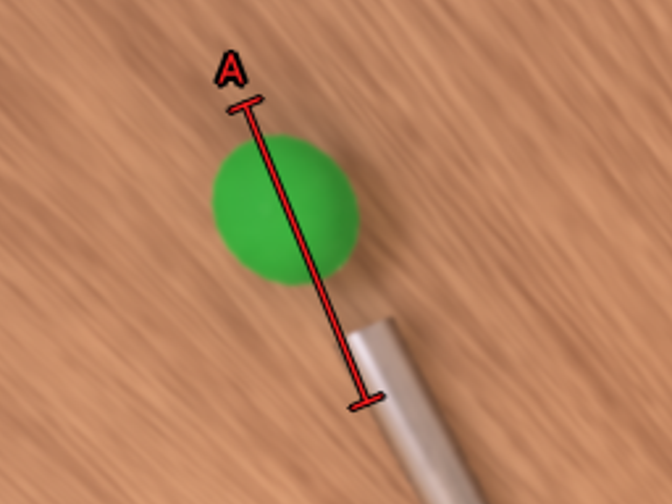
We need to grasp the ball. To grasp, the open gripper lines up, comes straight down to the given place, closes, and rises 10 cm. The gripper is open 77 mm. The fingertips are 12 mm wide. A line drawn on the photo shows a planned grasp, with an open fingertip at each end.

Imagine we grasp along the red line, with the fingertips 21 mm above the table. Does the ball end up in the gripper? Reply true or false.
true
